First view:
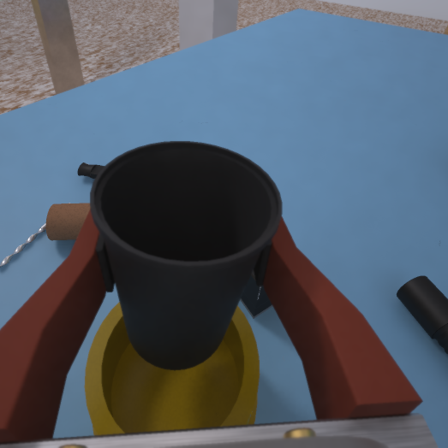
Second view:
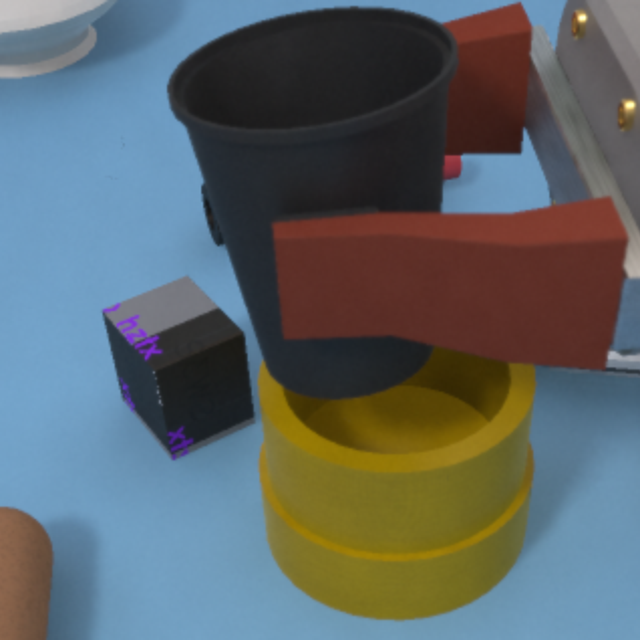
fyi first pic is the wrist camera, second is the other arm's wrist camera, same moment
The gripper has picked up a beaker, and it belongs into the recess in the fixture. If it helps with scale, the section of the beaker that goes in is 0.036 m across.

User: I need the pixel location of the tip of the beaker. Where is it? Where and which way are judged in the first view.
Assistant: (177, 314)

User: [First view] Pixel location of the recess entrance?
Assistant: (173, 354)

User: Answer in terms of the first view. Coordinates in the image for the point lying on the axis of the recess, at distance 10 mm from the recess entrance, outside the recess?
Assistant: (173, 341)

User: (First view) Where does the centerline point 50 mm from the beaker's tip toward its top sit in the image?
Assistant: (186, 210)

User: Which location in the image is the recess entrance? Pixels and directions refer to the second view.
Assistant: (395, 375)

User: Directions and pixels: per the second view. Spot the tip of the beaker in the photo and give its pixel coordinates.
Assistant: (348, 346)

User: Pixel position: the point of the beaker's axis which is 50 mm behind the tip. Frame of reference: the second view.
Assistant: (316, 110)

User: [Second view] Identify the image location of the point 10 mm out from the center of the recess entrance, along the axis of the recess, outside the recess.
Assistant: (396, 337)

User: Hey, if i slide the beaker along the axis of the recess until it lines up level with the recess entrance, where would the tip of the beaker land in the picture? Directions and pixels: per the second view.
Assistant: (349, 376)

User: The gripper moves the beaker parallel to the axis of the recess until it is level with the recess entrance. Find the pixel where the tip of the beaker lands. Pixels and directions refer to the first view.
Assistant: (177, 325)

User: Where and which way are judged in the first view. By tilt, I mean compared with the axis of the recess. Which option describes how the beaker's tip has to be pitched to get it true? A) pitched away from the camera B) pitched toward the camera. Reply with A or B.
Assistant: A

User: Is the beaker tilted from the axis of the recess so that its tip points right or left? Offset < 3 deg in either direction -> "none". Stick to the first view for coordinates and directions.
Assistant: left

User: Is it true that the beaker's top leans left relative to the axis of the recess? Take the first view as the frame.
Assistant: no

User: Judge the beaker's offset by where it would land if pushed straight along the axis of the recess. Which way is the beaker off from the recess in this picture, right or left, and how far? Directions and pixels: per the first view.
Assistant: Right, 2 mm

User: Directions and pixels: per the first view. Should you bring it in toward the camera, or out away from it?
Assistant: In toward the camera

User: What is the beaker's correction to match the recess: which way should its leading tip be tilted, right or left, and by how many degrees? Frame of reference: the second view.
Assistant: Left, 5 degrees

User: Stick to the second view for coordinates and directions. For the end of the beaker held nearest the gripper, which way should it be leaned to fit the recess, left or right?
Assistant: right
